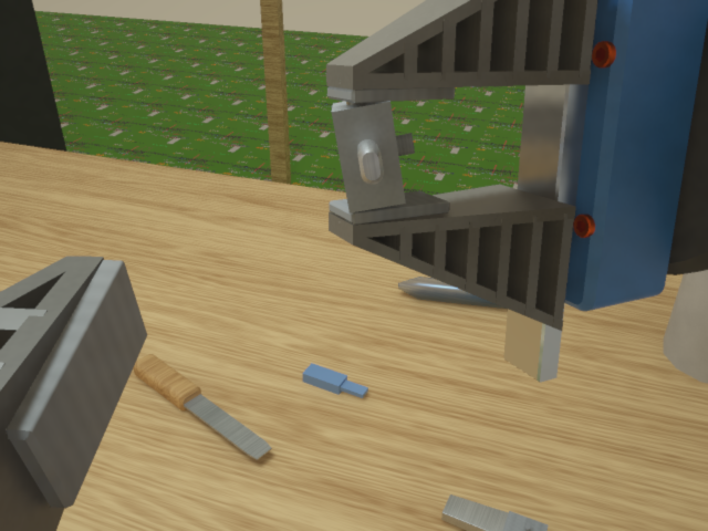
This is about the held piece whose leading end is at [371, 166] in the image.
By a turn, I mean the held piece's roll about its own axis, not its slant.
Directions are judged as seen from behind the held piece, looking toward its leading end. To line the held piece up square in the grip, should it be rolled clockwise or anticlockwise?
Anticlockwise

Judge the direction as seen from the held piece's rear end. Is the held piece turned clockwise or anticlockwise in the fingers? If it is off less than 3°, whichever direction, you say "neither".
Clockwise

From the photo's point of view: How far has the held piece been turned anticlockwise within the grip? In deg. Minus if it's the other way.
10

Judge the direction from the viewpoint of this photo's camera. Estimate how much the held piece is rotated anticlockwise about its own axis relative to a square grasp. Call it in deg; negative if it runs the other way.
10
